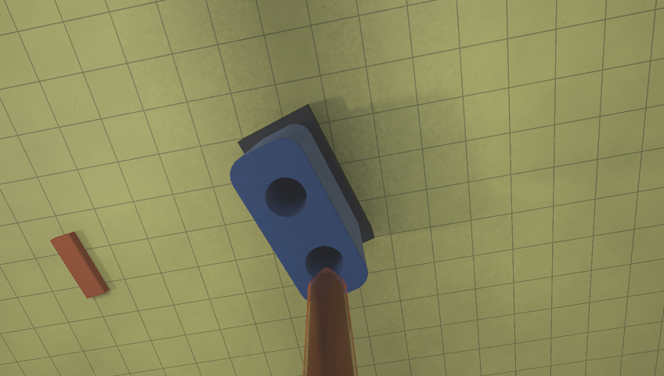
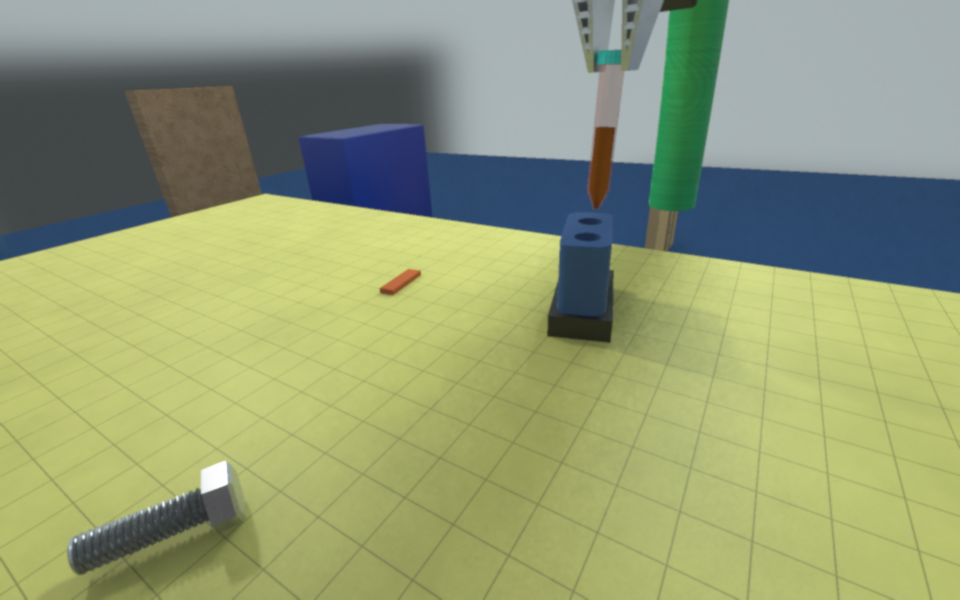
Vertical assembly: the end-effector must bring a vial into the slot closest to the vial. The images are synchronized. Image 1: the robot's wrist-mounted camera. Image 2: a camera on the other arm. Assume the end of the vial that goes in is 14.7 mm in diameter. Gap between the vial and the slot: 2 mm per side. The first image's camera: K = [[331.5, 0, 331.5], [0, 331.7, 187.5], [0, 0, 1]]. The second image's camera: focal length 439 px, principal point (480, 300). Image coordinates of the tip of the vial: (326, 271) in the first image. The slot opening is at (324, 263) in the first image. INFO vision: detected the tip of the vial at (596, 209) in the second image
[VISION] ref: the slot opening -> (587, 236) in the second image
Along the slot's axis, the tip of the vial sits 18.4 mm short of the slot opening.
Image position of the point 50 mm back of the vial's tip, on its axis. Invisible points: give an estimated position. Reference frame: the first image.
(330, 366)
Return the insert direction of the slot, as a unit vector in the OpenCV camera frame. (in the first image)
[0.00, -0.30, 0.95]
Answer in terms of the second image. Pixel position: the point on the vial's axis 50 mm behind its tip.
(604, 133)
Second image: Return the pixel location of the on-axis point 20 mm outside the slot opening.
(589, 209)
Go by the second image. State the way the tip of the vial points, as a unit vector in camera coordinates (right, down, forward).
[0.01, 0.89, 0.46]
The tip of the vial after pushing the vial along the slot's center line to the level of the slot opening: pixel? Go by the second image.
(594, 234)
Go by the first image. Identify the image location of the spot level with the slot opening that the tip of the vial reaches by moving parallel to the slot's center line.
(327, 250)
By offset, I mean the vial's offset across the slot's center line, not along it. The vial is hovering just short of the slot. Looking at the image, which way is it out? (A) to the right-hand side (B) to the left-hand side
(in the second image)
A
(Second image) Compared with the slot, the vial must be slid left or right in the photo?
Left
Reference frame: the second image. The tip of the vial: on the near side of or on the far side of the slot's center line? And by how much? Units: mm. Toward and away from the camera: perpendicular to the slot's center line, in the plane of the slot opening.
far side, 5.8 mm
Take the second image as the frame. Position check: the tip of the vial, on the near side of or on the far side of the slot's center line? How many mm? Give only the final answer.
far side, 5.8 mm
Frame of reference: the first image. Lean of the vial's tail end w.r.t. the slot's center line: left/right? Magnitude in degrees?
right, 2°
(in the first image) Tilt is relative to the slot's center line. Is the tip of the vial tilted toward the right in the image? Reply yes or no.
no
